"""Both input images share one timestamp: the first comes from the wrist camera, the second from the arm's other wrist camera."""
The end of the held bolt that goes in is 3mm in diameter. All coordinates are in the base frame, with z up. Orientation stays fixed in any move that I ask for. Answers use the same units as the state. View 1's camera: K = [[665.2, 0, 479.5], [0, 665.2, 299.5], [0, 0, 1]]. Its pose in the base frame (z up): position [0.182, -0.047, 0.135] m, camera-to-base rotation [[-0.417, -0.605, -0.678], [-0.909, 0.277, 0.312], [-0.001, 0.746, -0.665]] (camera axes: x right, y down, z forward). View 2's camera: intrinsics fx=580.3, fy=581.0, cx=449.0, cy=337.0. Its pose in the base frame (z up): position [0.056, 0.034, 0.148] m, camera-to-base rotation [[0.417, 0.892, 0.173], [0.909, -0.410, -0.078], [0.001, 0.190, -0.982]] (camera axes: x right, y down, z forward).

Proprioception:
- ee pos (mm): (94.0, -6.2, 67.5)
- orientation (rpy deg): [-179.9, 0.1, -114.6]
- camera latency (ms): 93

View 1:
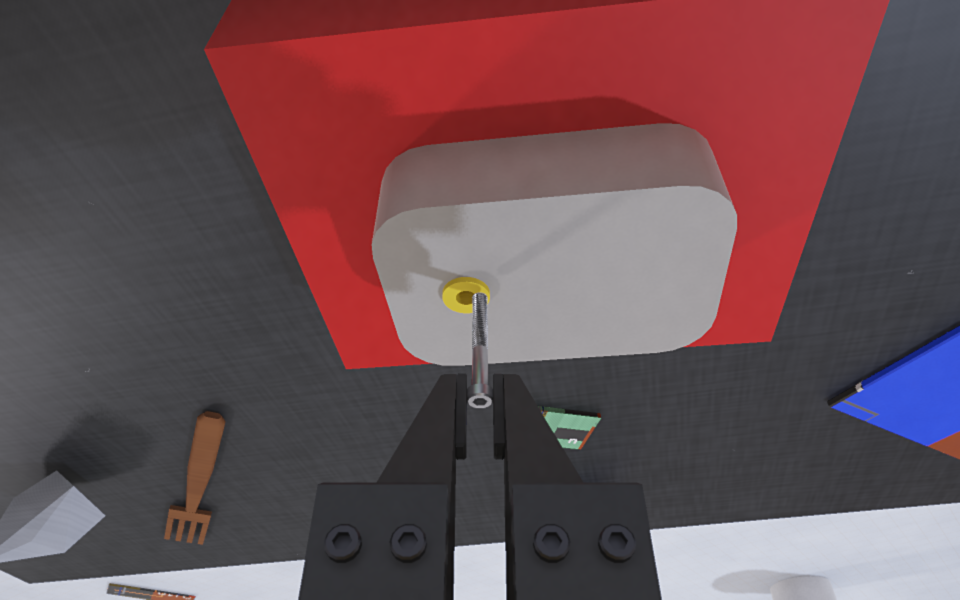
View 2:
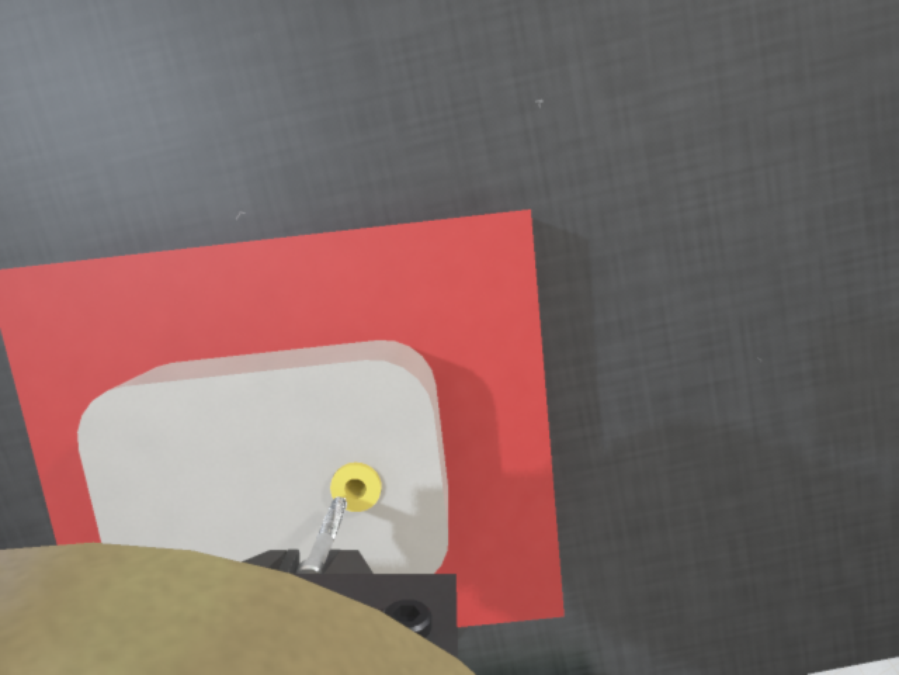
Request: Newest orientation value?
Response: [-179.9, 0.1, -114.6]
